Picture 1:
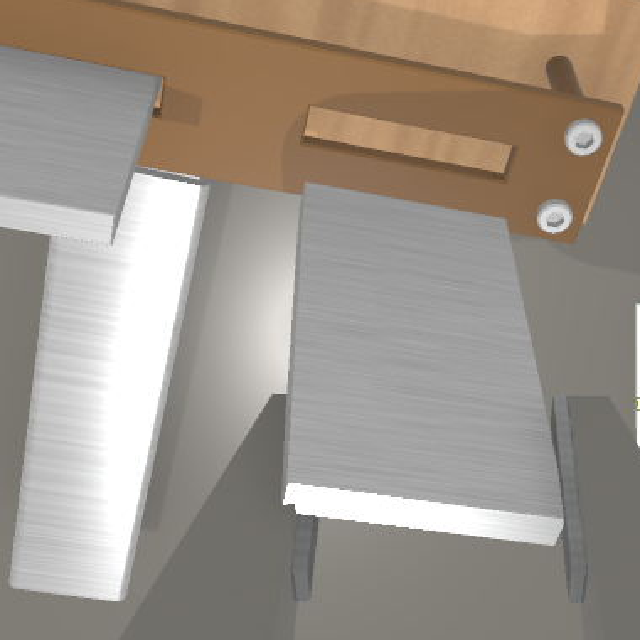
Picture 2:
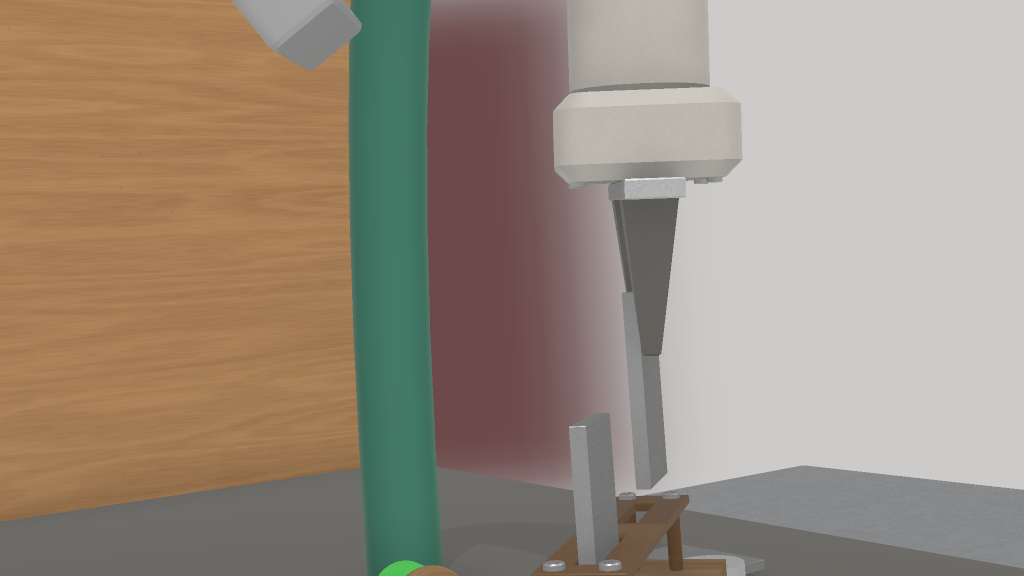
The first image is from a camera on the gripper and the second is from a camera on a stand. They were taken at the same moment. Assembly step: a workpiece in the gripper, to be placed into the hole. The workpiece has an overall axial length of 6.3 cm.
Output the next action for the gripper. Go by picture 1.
Move the workpiece 0.002 m right and 0.006 m toward the camera. Then push it straight in.
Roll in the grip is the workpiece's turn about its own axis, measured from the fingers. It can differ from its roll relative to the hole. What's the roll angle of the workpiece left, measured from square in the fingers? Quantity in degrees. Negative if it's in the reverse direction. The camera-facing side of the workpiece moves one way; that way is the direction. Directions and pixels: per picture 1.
-14
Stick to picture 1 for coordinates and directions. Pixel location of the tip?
x=403, y=212
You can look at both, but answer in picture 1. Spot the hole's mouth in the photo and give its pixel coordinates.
x=410, y=145
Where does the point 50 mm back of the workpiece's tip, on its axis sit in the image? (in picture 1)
x=419, y=434
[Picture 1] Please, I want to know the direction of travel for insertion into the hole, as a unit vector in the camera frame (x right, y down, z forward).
[-0.07, -0.57, 0.82]
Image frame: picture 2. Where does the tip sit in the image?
x=652, y=481
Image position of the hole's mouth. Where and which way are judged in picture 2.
x=635, y=512
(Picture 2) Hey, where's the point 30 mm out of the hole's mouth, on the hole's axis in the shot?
x=628, y=422
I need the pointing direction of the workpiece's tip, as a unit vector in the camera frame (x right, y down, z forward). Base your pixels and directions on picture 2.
[0.07, 1.00, 0.00]
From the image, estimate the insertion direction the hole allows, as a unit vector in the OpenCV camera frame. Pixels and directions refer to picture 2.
[0.07, 1.00, 0.00]
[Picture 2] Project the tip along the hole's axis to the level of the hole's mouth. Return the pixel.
x=654, y=512
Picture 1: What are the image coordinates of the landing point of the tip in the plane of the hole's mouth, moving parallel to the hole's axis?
x=401, y=179
